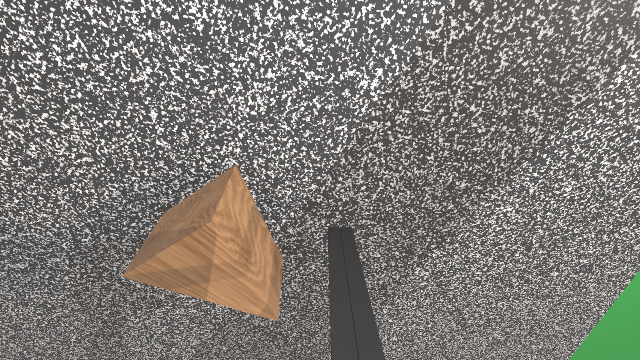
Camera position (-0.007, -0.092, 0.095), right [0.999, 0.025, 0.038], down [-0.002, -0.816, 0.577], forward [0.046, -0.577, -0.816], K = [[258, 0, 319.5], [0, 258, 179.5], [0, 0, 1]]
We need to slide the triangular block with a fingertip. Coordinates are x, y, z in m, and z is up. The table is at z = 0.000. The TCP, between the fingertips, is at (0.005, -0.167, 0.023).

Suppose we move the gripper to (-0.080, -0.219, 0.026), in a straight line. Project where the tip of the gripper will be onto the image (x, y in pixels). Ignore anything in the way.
(159, 312)

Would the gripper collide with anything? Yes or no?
Yes

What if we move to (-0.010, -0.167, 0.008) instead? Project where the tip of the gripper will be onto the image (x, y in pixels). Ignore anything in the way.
(302, 206)

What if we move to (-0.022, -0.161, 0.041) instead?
(261, 259)

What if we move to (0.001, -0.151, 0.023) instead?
(329, 199)

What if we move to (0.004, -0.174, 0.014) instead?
(332, 226)
